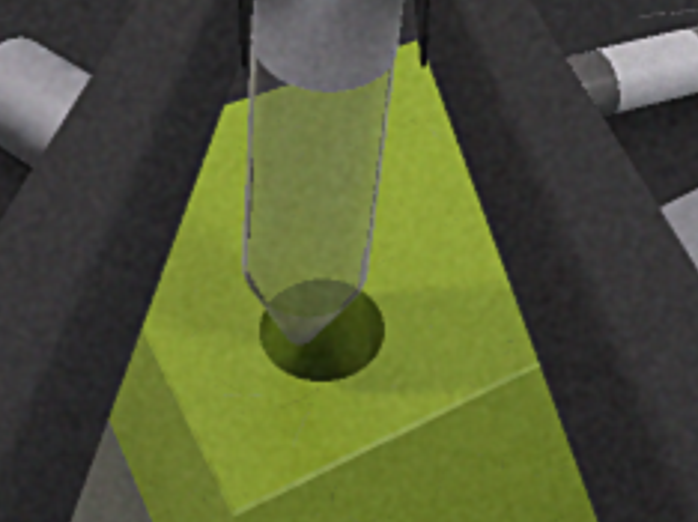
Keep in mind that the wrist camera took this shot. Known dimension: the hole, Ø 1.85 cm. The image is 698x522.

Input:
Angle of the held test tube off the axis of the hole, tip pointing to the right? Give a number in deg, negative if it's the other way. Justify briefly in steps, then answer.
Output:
Tip at (299, 330)
50 mm back along its center line: (321, 80)
If it were straight, that would be at (294, 50)
The difference has a component of 26.2 px to the right
At about 8.09 px/mm, that's 26.2 / 8.09 = 3.2 mm
Its upper end leans asin(3.2 / 50) = 4° that way, so its tip points to the left
Answer: -4
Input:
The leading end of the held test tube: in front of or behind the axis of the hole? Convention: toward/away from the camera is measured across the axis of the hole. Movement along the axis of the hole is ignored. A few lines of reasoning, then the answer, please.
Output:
Tip at (299, 330), hole at (322, 328)
Gap along the axis ≈ 3.4 mm
Pushed straight in, it lands at (299, 347)
Its miss has a component of 18.4 px toward the viewer
Scale that way ≈ 5.64 px/mm
Offset = 18.4 / 5.64 = 3.3 mm
Answer: in front
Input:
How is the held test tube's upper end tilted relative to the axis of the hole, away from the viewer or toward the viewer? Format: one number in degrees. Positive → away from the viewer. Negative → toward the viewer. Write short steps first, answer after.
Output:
Tip at (299, 330)
50 mm back along its center line: (321, 80)
If it were straight, that would be at (294, 50)
The difference has a component of 27.9 px toward the viewer
At about 5.09 px/mm, that's 27.9 / 5.09 = 5.5 mm
Its upper end leans asin(5.5 / 50) = 6° that way, so its tip points away from the viewer
Answer: -6
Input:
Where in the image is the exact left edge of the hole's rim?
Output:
(259, 329)
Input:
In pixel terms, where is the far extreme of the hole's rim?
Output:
(321, 279)
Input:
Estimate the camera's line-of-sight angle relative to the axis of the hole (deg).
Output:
41°
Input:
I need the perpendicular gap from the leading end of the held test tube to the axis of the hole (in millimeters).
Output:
4.6 mm
